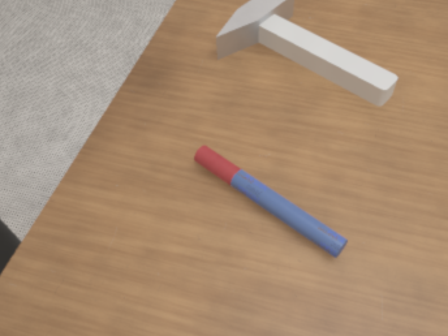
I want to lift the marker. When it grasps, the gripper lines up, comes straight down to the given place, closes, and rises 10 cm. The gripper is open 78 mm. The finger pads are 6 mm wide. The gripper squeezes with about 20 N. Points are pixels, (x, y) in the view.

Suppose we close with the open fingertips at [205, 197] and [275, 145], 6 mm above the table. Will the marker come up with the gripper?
Yes.
